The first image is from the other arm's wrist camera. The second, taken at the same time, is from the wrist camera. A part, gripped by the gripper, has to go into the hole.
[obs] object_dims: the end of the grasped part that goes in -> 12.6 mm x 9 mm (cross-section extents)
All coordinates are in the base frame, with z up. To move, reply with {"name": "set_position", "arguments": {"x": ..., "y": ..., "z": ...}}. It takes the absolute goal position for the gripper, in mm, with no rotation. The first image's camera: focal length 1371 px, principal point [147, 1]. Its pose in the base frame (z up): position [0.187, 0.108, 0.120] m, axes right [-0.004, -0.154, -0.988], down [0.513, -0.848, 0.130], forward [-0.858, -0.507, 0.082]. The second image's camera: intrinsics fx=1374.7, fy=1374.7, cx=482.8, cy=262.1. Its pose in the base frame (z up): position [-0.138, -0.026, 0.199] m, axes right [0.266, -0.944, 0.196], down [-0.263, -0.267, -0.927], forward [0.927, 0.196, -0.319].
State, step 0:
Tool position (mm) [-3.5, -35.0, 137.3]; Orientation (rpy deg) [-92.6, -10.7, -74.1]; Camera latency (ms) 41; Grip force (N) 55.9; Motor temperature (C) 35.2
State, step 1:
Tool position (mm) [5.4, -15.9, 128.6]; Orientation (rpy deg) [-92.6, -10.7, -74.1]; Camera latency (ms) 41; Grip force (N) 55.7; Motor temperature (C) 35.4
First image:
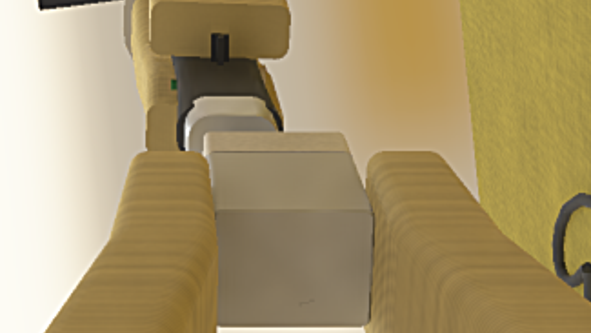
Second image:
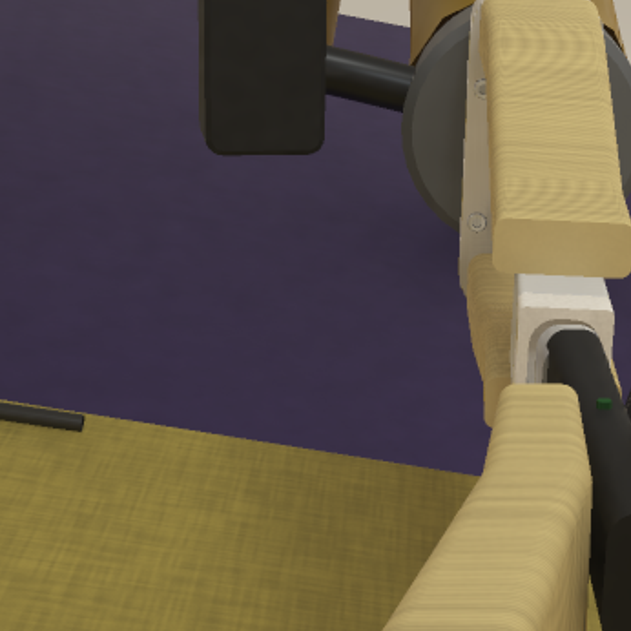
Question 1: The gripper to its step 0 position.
{"name": "set_position", "arguments": {"x": -3.5, "y": -35.0, "z": 137.3}}

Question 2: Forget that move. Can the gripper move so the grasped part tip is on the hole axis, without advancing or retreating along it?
{"name": "set_position", "arguments": {"x": 5.5, "y": -17.1, "z": 124.3}}

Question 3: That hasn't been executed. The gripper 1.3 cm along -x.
{"name": "set_position", "arguments": {"x": -7.6, "y": -15.9, "z": 128.6}}
